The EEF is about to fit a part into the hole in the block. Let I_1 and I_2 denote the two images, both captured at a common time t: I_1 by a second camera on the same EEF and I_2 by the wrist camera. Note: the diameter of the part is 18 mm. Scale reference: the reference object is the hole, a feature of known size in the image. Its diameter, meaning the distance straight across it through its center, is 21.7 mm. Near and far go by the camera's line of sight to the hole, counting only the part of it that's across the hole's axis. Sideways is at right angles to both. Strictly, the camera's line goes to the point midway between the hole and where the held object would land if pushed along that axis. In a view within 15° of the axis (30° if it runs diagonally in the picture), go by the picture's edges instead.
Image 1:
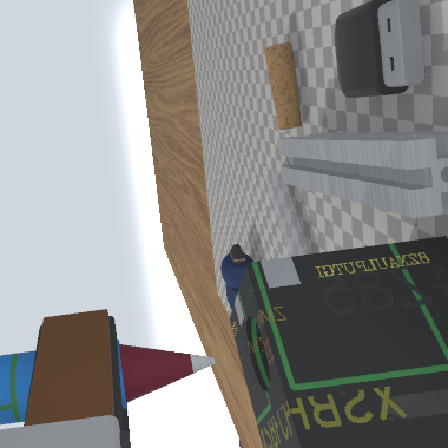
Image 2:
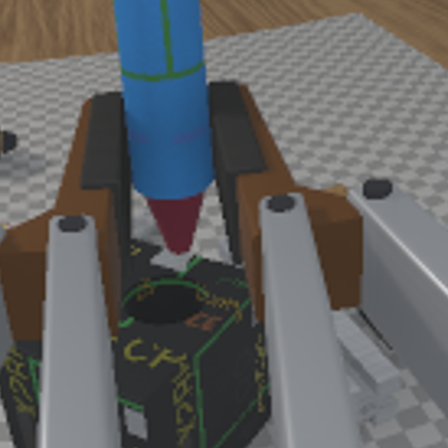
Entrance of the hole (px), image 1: (257, 352)
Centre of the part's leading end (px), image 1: (213, 360)
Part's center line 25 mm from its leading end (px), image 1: (126, 372)
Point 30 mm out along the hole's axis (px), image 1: (158, 365)
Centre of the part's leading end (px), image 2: (181, 269)
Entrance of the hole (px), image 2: (164, 298)
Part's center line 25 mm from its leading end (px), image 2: (173, 183)
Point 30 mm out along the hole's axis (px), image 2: (155, 205)
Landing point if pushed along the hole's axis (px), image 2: (185, 312)
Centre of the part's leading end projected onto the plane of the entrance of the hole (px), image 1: (264, 354)
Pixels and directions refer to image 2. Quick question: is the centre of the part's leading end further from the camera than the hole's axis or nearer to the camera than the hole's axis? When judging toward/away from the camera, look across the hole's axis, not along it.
Nearer
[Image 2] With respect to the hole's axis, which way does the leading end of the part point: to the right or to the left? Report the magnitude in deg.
0.0°
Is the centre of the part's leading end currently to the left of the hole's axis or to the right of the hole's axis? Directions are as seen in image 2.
Right
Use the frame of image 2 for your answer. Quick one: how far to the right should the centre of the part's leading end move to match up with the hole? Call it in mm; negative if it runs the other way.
-4.7
